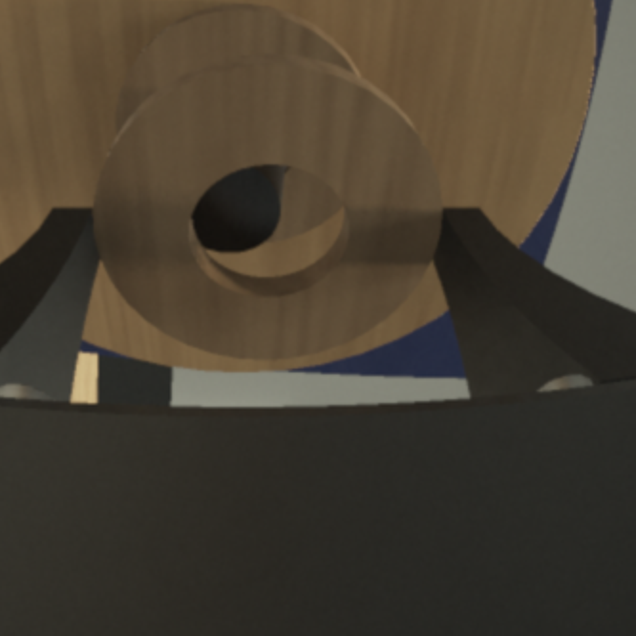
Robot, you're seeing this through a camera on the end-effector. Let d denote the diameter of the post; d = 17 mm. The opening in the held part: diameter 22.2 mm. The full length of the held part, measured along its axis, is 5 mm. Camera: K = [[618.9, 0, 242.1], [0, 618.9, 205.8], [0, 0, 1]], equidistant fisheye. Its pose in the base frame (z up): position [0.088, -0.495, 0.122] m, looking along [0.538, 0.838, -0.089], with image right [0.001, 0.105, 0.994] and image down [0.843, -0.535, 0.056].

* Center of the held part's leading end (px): [267, 216]
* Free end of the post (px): [225, 208]
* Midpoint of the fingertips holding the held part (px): [268, 230]
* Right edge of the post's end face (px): [279, 218]
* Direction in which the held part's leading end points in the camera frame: [0.00, -0.52, 0.85]
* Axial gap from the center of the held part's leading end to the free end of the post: 0.0042 m
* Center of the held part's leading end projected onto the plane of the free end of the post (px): [269, 200]
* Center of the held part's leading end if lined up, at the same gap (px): [221, 224]

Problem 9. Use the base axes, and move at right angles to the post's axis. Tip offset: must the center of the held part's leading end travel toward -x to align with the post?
No

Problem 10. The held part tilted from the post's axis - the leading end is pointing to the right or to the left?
Left

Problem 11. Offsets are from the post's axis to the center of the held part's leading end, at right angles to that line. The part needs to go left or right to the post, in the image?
Left

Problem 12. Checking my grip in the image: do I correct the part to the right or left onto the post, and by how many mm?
Left, 6.5 mm

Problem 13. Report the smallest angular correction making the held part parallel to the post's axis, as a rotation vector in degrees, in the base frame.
[6, 0, 1]

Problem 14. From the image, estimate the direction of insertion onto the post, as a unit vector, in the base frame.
[0.00, 1.00, 0.00]

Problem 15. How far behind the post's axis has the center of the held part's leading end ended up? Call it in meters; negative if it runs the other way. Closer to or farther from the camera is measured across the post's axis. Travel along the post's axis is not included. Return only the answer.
-0.0028

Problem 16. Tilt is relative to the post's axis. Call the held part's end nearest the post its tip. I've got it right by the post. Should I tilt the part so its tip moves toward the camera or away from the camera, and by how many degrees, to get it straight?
Tip toward the camera, 2°

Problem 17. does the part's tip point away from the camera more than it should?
yes
